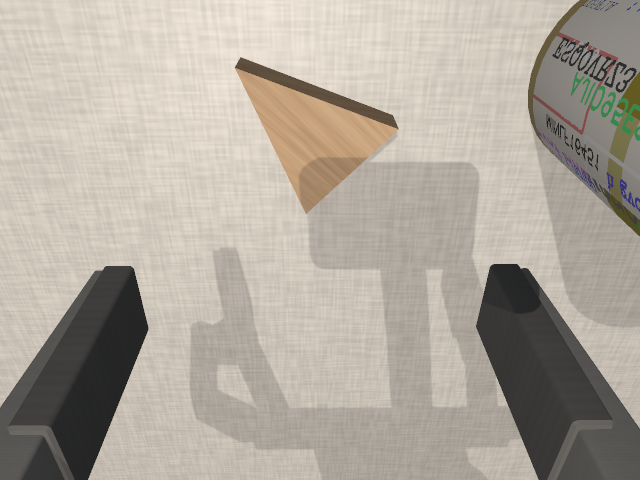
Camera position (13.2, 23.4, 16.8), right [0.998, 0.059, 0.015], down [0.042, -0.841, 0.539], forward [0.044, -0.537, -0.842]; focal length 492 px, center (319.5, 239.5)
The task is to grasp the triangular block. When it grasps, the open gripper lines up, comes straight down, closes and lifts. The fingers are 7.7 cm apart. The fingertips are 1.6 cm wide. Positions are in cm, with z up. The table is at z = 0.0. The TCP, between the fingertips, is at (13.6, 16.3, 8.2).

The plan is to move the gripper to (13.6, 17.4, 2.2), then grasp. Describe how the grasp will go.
A finger catches its edge, and pushes it aside.

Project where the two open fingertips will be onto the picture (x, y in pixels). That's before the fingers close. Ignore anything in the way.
(192, 151) and (434, 151)

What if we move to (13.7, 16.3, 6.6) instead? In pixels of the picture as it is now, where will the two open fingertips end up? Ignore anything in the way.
(163, 258) and (466, 257)

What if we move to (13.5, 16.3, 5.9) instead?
(163, 243) and (452, 241)

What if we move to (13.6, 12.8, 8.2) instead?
(160, 402) and (450, 400)
